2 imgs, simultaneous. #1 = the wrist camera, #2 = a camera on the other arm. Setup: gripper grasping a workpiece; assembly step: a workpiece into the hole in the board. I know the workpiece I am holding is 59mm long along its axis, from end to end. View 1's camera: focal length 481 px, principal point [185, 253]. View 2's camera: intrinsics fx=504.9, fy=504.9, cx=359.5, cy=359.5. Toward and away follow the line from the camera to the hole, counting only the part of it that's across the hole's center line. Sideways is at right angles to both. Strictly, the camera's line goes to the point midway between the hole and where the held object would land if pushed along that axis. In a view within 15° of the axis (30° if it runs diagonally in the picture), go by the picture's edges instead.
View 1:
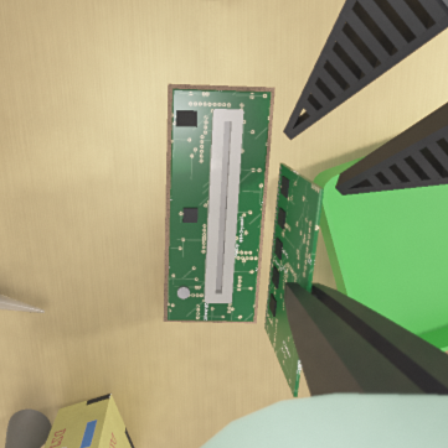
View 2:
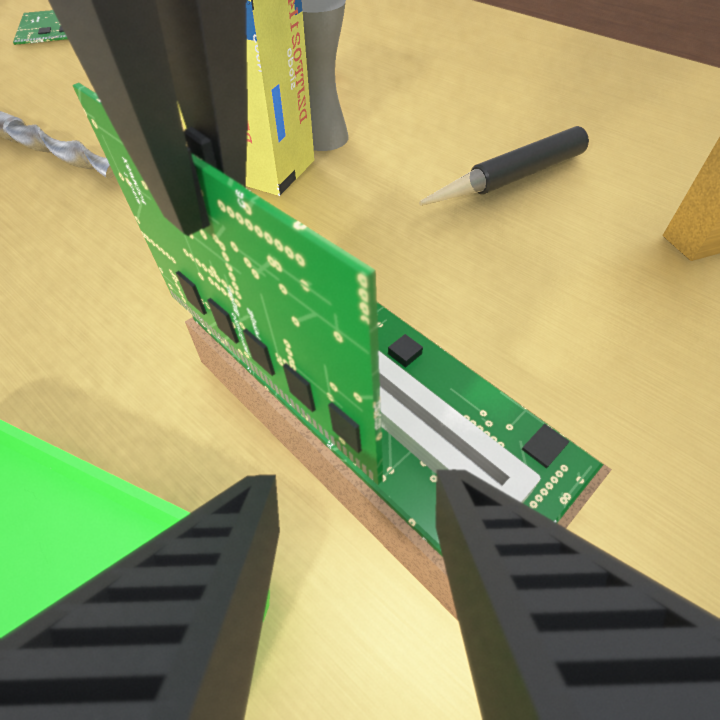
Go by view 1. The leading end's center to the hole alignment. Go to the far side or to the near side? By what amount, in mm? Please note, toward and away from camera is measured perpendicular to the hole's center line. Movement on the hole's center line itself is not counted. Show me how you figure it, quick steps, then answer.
View 1: leading end at [273, 249], hole at [223, 211]
View 2: leading end at [261, 374], hole at [375, 376]
Let g be the gap along the axis, d the offset away from view 1's camera, and s the offset to the right in view 1
s ≈ 11.2 mm
In view 1 it looks 26.9 mm out along the axis: 0.22 g + 0.97 d - 0.1 s = 26.9
In view 2 it looks -0.7 mm out along the axis: 0.59 g + 0.13 d - 0.8 s = -0.7
Solving: g = 8.0 mm, d = 27.1 mm
So: near side, 27.1 mm

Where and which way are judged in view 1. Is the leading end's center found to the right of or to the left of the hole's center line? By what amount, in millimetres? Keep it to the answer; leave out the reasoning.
right, 11.2 mm
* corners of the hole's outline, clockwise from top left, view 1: [224, 121], [231, 121], [222, 293], [215, 293]
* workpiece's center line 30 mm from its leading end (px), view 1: [288, 272]
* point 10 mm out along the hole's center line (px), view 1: [225, 216]
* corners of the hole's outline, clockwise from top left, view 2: [272, 299], [281, 293], [509, 476], [500, 485]
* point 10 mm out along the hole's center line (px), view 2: [376, 352]
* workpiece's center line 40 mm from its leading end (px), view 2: [218, 248]
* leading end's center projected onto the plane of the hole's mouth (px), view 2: [266, 392]
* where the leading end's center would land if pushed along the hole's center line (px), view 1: [270, 245]

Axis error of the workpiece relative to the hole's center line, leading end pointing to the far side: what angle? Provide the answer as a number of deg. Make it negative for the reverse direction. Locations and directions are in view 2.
-1

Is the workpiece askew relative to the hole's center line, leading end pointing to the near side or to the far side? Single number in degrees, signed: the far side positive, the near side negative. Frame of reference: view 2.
-1
